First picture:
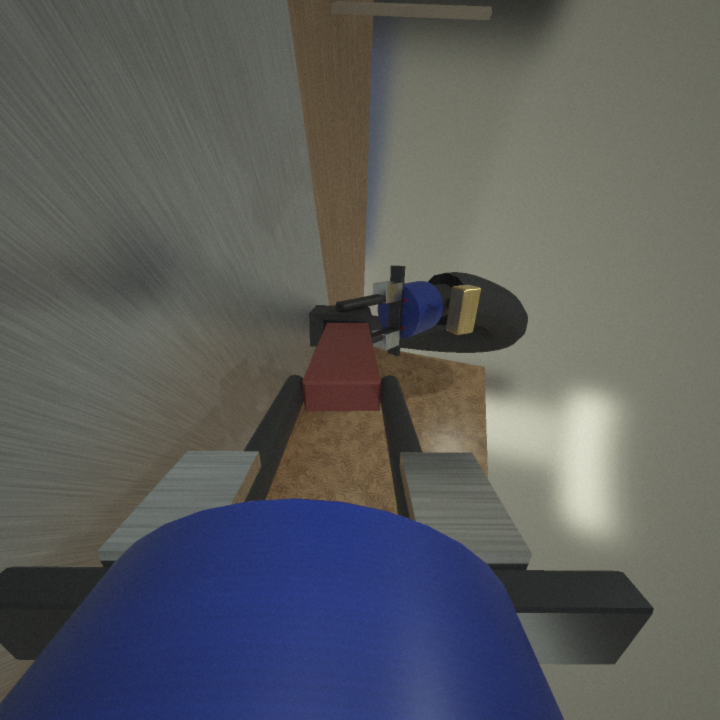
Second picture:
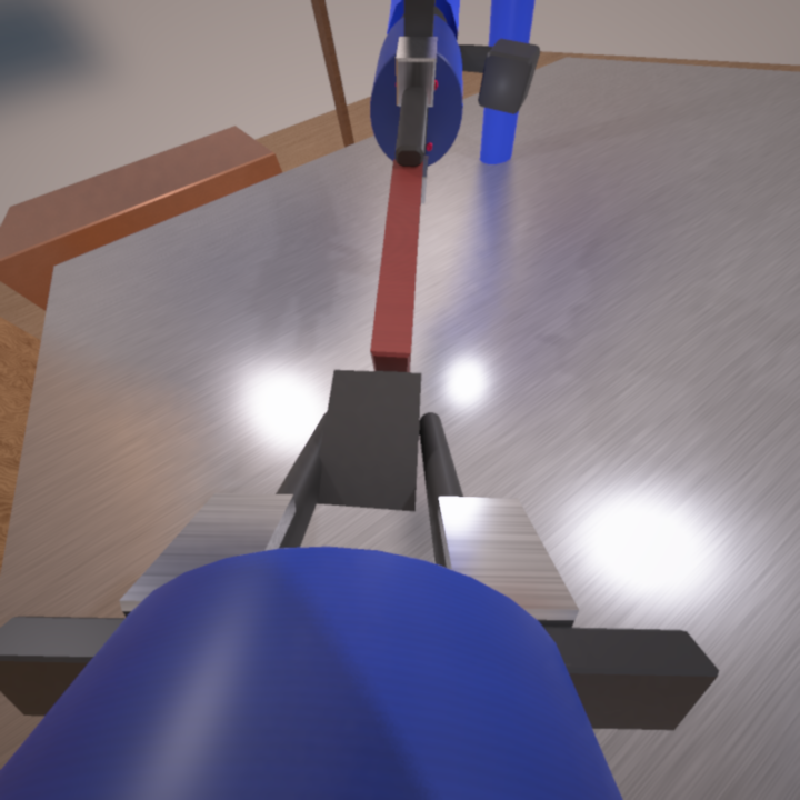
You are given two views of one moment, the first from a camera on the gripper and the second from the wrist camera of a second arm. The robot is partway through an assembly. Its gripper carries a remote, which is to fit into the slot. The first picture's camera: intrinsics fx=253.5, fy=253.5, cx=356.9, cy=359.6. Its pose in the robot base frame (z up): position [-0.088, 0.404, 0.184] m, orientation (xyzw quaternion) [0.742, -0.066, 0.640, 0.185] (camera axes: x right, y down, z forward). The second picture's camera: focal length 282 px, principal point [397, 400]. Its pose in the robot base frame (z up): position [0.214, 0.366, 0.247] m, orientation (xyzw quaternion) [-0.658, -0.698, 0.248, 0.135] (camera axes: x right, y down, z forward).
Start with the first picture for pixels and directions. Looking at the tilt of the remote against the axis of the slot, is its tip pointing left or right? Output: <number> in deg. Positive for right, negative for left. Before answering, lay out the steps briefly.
Tip at [347, 331]
50 mm back along its center line: [346, 348]
If it were straight, that would be at [345, 348]
The difference has a component of 0.7 px right
At about 1.34 px/mm, that's 0.7 / 1.34 = 0.5 mm
Its tail end leans asin(0.5 / 50) = 1° that way, so its tip points left
=> -1
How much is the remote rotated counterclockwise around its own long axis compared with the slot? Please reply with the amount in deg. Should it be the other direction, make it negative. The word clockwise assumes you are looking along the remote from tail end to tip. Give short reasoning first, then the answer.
Across its tip, its midline runs from [329, 331] to [366, 331]
Matched to the slot, that would run from [329, 330] to [366, 332]
So it's rolled about 2° counterclockwise
=> 2
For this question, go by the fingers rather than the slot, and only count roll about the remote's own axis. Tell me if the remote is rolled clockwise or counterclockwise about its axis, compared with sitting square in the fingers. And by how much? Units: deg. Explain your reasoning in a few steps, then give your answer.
Across its tip, its midline runs from [329, 331] to [366, 331]
Square in the fingers, that would run from [329, 331] to [366, 331]
So it's rolled about 0°
=> 0°
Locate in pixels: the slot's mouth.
[344, 331]
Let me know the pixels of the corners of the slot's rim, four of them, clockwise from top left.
[323, 319], [366, 321], [364, 342], [323, 340]
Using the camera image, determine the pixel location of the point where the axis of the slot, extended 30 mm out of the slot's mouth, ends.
[342, 340]
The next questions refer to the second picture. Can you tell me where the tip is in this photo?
[391, 375]
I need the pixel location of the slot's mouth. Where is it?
[385, 397]
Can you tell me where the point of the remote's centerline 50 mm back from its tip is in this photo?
[399, 288]
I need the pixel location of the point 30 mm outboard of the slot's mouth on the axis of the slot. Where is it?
[390, 341]
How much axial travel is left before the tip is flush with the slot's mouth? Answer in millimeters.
9.5 mm
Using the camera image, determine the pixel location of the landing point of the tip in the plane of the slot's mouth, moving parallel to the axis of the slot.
[390, 394]
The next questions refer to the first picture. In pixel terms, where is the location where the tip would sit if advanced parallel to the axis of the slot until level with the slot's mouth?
[348, 328]
